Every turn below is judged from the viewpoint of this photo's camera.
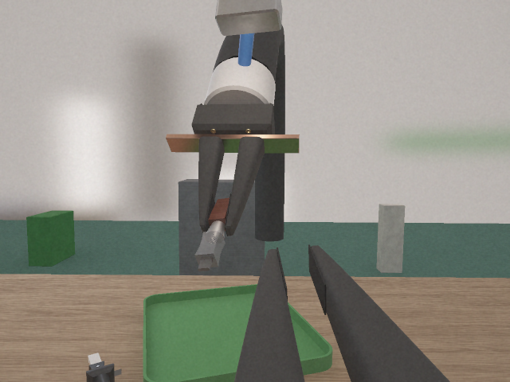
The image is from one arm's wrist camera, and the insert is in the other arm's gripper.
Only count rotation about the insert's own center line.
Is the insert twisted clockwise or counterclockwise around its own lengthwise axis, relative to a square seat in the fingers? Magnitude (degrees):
10° counterclockwise
